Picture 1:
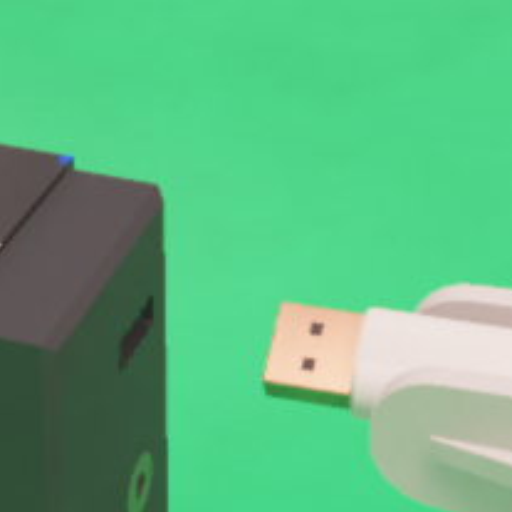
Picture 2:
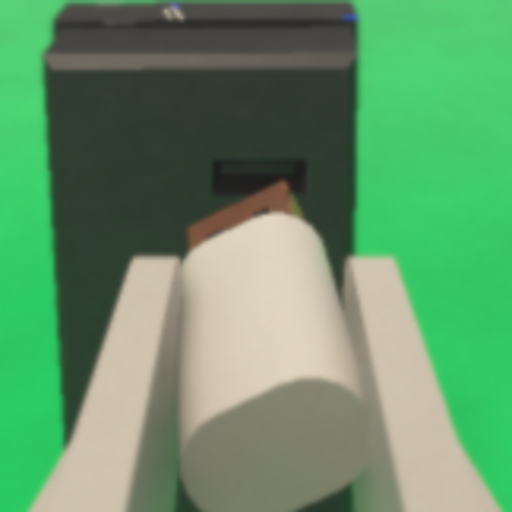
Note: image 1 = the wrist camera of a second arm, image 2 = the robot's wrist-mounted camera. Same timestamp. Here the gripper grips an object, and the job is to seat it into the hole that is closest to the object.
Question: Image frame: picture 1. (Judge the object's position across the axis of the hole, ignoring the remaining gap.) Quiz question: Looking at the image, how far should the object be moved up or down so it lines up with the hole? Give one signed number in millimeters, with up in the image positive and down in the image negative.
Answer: -1.5 mm
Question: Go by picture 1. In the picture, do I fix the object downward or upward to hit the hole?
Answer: Fix it downward in the picture.
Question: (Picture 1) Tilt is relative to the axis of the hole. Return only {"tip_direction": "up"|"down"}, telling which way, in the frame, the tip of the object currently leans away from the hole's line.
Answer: {"tip_direction": "down"}
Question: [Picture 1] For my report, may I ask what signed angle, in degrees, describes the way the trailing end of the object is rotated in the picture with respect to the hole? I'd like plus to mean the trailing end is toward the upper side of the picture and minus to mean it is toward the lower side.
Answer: +2.3°
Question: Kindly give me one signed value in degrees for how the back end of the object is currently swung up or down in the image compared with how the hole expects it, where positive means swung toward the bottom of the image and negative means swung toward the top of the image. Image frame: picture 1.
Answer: -2.3°
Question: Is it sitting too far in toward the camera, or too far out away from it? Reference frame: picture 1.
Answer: Too far in toward the camera
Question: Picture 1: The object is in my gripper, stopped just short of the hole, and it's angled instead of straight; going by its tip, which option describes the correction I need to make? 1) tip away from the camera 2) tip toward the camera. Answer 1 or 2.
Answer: 1
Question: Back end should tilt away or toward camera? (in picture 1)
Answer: toward
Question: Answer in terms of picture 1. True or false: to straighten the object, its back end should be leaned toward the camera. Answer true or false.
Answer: true
